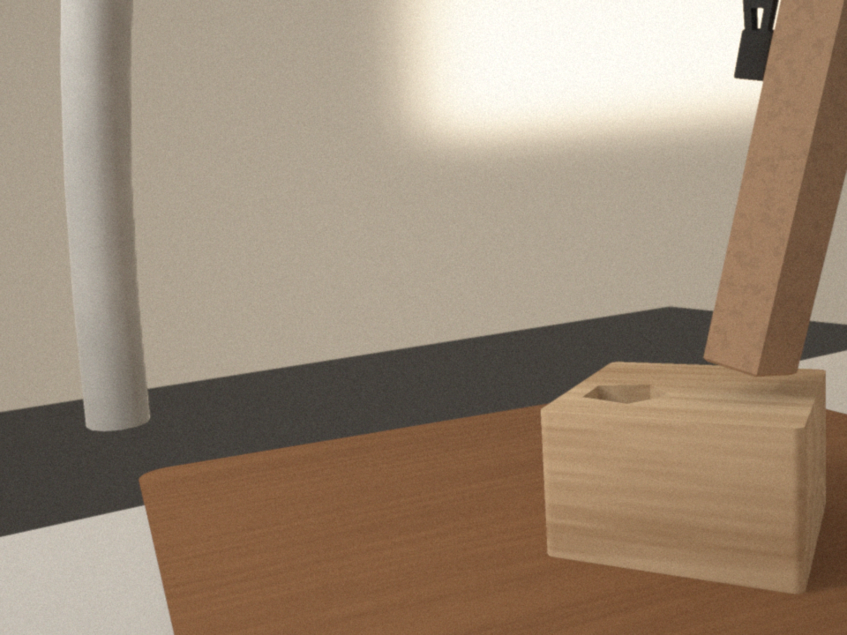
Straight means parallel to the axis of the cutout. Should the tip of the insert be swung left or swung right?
It should be swung right.
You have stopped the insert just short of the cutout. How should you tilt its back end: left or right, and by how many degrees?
Left, 12.2°
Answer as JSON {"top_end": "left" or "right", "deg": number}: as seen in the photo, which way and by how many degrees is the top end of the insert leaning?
{"top_end": "right", "deg": 12.2}
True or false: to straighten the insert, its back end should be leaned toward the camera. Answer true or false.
false
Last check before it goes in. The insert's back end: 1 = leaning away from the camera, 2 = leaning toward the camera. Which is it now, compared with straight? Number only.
2
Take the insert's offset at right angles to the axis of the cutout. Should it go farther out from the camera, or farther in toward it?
Farther out from the camera, 5 mm.
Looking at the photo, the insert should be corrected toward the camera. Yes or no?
No
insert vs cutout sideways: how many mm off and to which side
43 mm, right
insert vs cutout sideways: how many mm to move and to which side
43 mm, left
